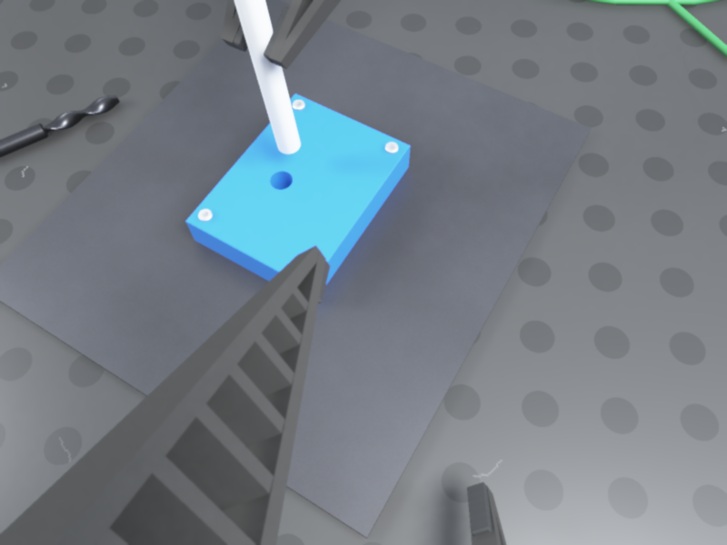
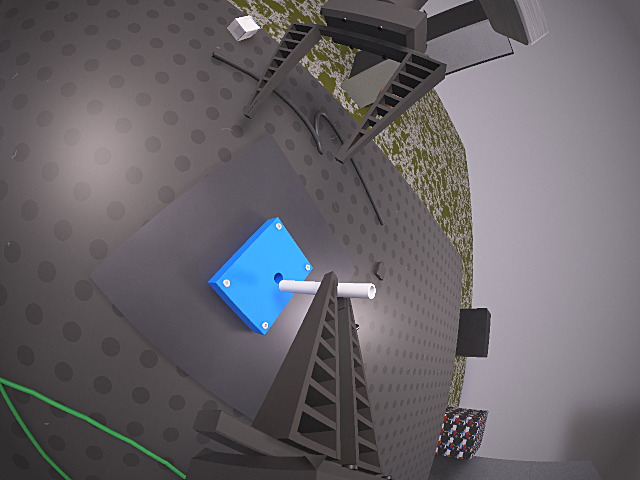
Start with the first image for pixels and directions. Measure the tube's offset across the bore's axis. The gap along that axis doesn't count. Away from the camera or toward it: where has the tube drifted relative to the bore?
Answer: Away from it
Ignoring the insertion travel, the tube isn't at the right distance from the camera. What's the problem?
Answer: It's too far from the camera.
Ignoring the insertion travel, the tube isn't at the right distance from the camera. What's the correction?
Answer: Bring it closer to the camera.
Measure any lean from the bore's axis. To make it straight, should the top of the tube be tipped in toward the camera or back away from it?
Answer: It should be tipped 2 degrees in toward the camera.
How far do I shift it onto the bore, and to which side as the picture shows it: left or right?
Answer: 5.5 mm to the left
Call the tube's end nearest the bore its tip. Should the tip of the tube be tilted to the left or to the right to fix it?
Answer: The tip should be tilted to the left.
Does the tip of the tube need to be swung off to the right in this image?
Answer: No.
